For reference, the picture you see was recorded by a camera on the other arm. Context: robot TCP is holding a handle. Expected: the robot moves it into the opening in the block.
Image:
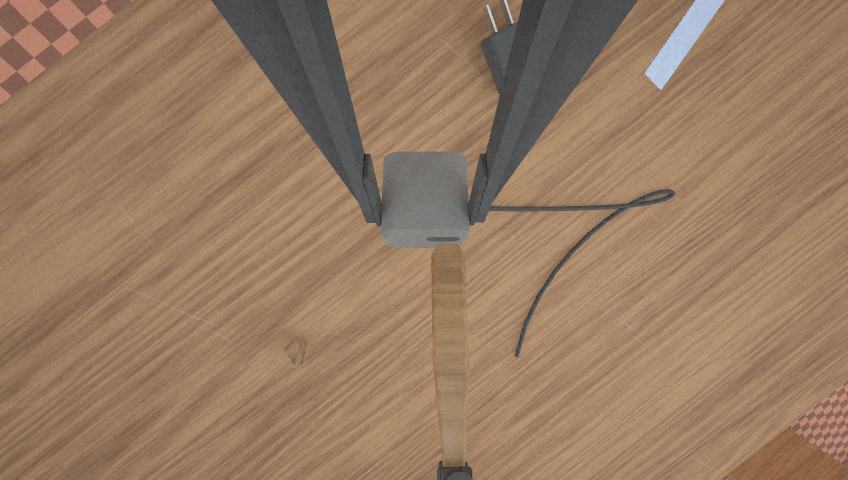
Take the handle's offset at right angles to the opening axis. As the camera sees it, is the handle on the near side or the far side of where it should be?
the near side
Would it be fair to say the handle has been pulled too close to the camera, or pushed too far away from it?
pulled
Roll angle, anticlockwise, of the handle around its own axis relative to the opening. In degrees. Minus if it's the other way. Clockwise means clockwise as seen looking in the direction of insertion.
+11
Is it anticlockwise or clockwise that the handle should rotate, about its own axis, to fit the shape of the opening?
clockwise
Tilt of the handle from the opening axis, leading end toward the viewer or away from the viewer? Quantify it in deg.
0 degrees
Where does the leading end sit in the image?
(447, 244)
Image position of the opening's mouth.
(442, 239)
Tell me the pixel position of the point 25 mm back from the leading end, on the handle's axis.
(449, 306)
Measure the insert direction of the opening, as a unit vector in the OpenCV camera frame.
[0.00, -0.96, 0.28]
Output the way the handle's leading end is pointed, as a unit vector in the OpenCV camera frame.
[-0.01, -0.96, 0.27]
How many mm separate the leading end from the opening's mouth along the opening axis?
5 mm
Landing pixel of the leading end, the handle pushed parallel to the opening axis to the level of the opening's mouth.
(447, 232)
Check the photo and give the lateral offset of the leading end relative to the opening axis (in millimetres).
10
